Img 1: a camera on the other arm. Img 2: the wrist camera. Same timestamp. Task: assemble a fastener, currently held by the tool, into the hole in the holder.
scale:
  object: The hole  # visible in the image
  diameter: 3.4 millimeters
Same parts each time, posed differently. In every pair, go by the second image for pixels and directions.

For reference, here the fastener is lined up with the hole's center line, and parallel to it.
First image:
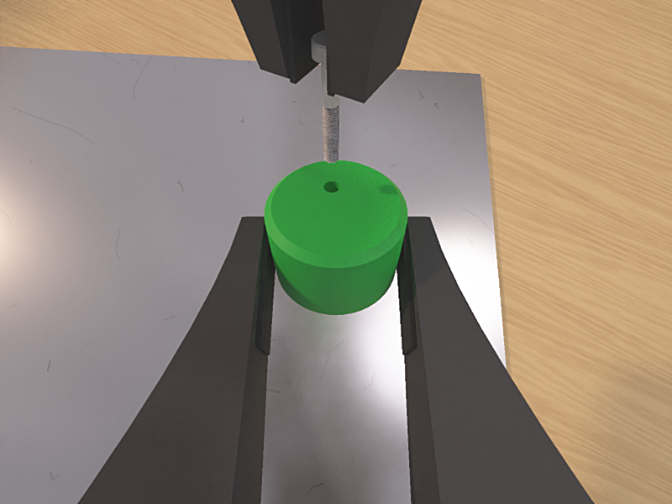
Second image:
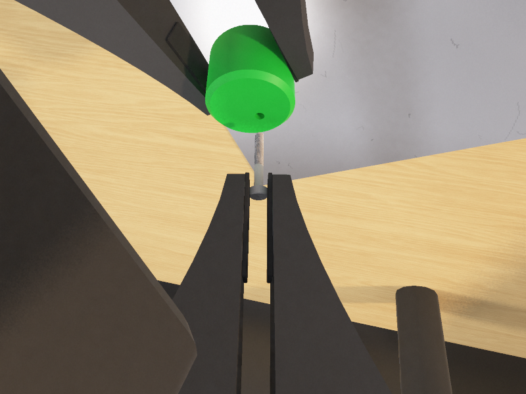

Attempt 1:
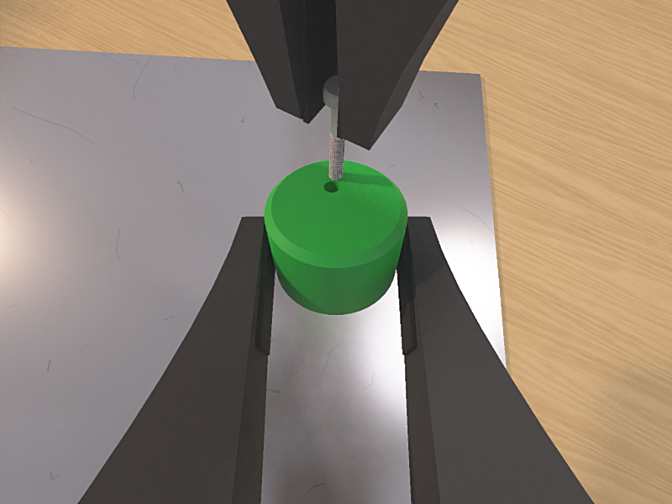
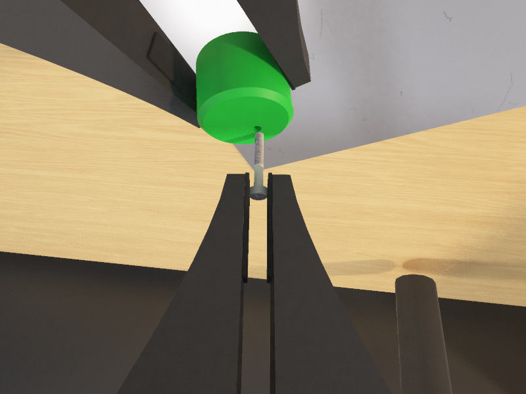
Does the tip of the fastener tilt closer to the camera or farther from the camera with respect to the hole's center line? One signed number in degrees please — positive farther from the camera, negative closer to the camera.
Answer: 6.1
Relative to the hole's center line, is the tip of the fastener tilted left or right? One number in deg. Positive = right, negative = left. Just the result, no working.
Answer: 5.4
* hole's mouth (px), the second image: (256, 128)
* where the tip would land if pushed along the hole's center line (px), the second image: (259, 133)

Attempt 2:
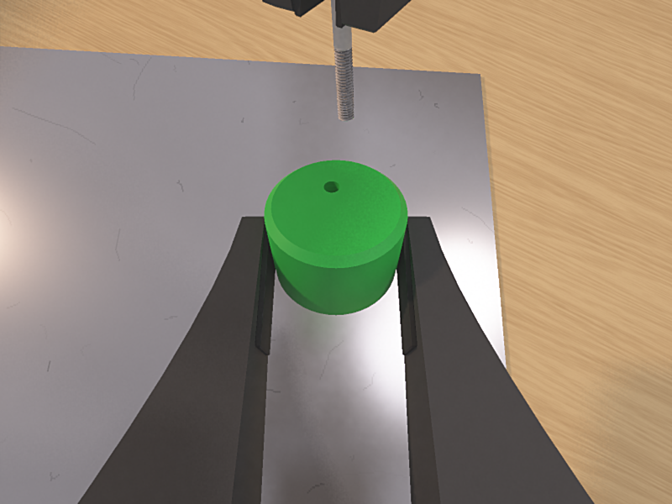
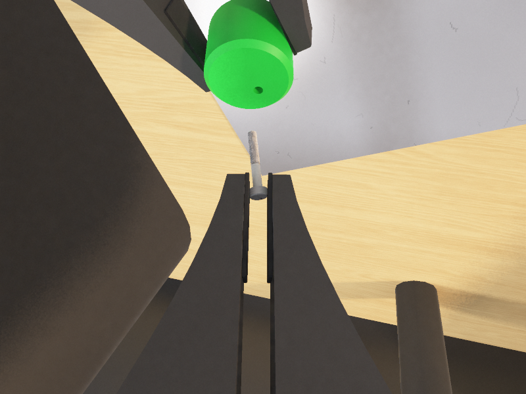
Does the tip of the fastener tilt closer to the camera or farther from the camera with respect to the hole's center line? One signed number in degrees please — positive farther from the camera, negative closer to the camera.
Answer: -3.4
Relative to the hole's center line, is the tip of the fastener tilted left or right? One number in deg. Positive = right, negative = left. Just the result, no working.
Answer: -6.4
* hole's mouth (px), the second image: (258, 90)
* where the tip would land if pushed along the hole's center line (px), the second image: (253, 95)

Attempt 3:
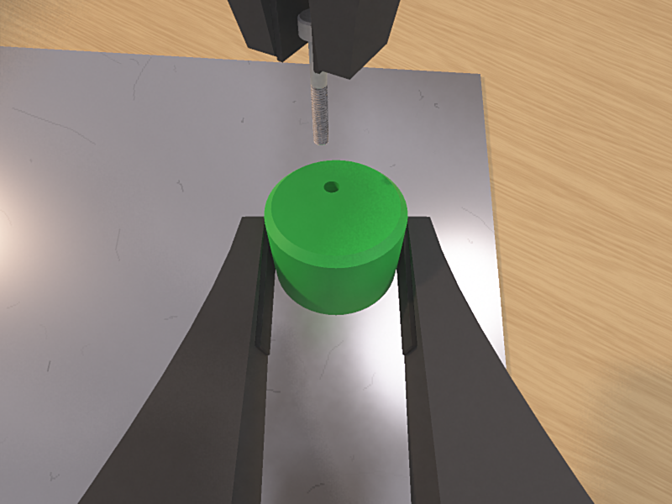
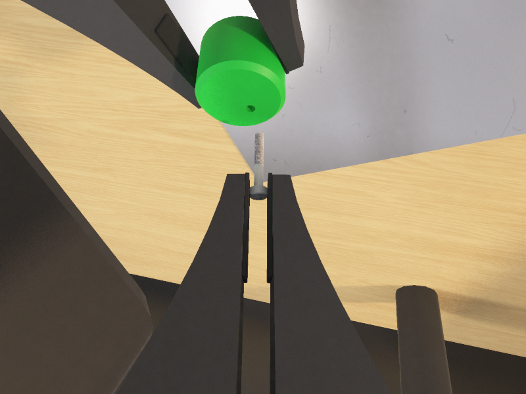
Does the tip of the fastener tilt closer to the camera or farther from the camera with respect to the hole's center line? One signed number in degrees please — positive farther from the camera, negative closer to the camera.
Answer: 0.0
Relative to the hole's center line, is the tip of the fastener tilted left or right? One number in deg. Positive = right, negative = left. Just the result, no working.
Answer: 0.0
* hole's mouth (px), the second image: (250, 108)
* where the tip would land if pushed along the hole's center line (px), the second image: (259, 111)

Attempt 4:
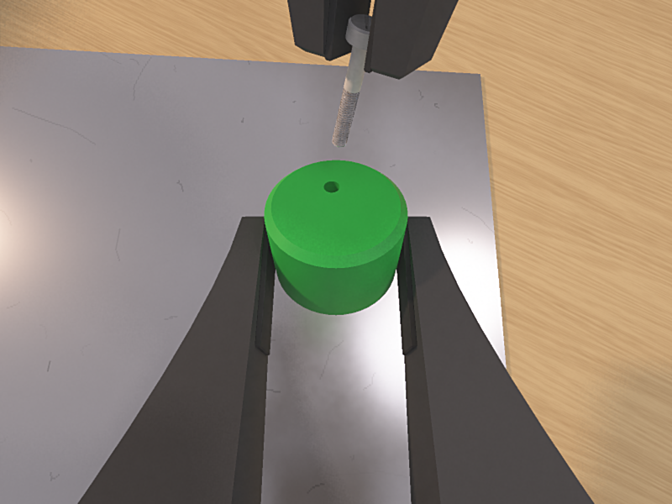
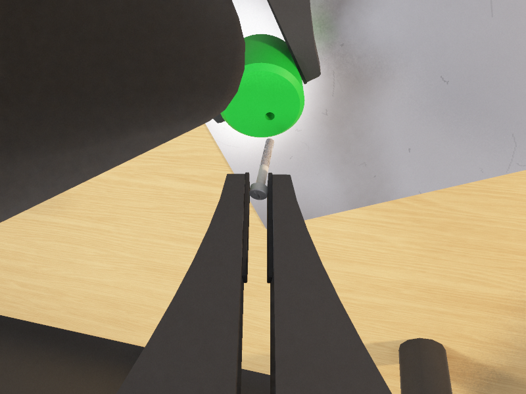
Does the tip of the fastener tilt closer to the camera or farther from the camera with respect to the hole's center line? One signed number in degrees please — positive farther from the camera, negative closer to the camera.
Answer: -3.1
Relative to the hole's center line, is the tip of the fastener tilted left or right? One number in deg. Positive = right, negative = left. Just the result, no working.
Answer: 10.0
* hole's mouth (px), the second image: (269, 116)
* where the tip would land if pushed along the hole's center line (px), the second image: (269, 123)
